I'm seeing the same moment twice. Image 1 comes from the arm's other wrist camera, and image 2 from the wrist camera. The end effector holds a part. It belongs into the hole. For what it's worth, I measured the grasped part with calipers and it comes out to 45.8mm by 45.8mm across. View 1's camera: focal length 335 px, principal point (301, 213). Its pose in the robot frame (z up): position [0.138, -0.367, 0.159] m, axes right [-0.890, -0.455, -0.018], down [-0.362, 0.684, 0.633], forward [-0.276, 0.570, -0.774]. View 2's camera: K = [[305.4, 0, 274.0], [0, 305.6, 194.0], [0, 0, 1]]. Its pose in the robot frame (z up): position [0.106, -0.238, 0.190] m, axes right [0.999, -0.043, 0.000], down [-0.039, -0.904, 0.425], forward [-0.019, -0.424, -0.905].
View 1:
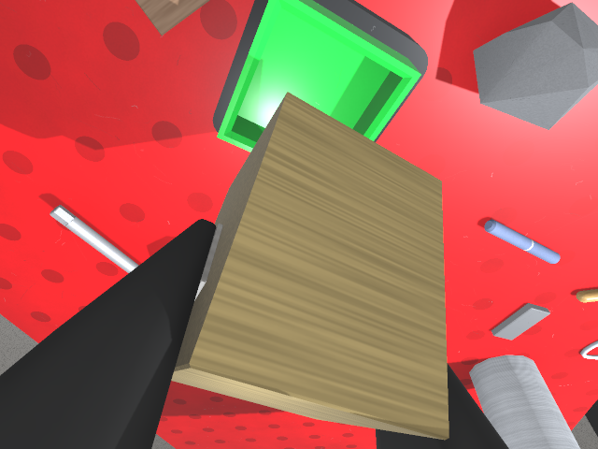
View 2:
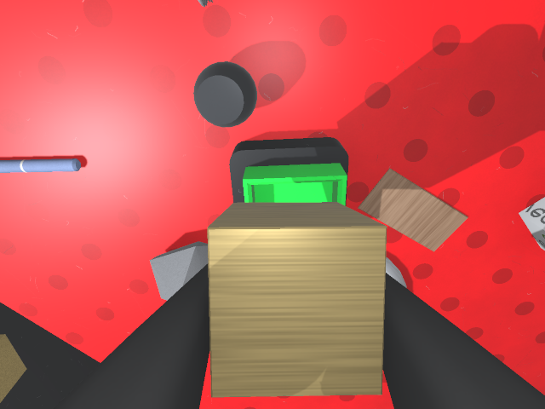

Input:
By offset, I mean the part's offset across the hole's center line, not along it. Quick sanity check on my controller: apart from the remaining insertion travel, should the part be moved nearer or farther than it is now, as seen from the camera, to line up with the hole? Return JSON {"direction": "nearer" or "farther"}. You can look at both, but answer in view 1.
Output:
{"direction": "nearer"}

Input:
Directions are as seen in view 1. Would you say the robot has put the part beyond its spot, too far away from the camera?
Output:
Yes

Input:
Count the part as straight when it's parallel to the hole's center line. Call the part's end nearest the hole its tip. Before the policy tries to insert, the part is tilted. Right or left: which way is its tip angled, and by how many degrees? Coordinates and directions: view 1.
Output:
Right, 11.9 degrees

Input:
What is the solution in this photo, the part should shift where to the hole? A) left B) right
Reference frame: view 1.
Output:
A

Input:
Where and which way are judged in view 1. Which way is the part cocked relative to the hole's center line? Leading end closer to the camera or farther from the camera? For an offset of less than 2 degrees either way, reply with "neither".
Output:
Closer

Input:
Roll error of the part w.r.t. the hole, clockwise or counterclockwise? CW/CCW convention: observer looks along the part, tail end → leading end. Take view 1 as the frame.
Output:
Clockwise

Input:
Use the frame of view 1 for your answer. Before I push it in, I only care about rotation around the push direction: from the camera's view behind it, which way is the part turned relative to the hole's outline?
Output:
Clockwise

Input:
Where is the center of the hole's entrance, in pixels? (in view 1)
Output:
(312, 107)

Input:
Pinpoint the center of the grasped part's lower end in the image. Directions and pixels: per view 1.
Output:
(323, 183)

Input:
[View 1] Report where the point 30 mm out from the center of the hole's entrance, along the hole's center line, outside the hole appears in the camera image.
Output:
(313, 147)

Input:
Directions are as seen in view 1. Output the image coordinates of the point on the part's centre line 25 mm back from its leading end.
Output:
(306, 259)

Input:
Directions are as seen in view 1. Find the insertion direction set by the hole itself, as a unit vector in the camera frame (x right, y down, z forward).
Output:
[0.02, -0.63, 0.77]

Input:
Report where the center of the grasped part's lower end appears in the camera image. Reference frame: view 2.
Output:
(285, 253)

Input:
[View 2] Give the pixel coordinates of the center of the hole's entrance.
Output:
(295, 222)

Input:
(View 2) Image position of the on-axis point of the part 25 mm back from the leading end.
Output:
(289, 271)

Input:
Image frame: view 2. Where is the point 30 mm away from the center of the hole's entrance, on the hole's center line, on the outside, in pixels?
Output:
(299, 254)

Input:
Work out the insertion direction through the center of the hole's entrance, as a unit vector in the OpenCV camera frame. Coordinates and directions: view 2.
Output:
[0.00, -0.42, 0.91]

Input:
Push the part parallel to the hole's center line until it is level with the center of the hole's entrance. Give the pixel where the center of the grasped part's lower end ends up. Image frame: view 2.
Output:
(283, 213)

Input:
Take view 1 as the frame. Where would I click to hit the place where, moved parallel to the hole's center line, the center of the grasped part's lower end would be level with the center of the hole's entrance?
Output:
(320, 129)

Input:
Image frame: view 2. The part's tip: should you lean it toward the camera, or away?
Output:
toward

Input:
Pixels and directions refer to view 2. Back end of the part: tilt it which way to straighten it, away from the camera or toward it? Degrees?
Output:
Away from the camera, 20.1°
